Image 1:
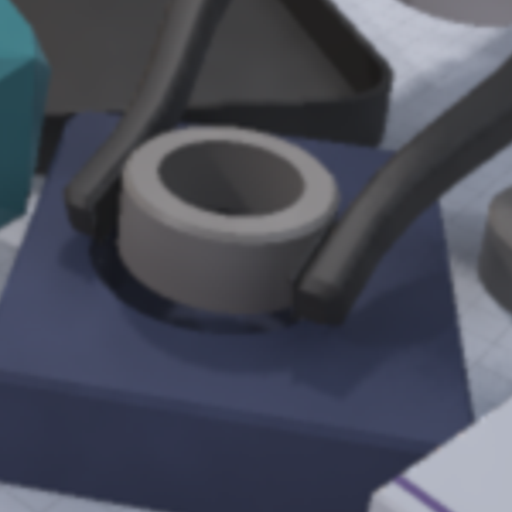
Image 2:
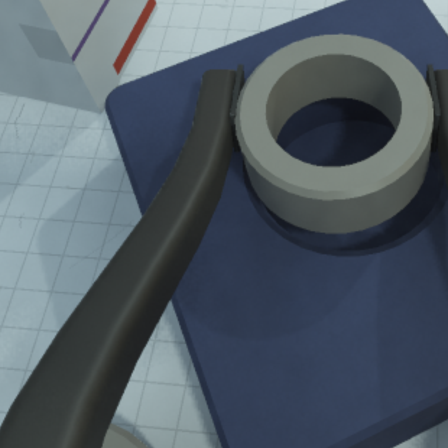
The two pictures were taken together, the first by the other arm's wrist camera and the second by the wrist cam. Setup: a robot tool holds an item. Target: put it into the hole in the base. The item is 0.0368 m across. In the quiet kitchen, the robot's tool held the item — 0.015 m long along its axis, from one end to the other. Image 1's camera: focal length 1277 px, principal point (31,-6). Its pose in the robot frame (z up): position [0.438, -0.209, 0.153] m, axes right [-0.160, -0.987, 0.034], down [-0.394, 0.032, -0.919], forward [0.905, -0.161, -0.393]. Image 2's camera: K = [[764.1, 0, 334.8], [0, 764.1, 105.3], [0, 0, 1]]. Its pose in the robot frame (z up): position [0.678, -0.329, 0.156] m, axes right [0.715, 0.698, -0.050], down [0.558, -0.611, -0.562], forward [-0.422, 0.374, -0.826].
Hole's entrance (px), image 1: (210,257)
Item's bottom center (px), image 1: (222,248)
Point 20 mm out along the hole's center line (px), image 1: (221,159)
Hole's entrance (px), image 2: (348,156)
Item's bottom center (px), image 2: (337,148)
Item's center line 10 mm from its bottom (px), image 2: (334,121)
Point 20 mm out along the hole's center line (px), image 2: (345,100)
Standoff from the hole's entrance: 2.9 mm
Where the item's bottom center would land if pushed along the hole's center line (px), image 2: (337,156)
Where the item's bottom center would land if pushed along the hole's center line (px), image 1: (221,262)

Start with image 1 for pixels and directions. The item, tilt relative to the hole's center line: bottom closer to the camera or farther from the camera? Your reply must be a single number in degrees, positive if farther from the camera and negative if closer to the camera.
0

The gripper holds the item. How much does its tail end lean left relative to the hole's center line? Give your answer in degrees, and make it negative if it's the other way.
0

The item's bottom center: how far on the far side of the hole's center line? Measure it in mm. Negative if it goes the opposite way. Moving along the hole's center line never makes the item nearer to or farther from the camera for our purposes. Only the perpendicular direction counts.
-1.1

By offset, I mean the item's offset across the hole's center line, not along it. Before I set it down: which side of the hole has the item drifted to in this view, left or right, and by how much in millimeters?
Right, 1.9 millimeters

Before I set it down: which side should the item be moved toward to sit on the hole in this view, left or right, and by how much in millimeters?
Left, 1.9 millimeters

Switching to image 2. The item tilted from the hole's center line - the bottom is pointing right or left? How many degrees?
0 deg
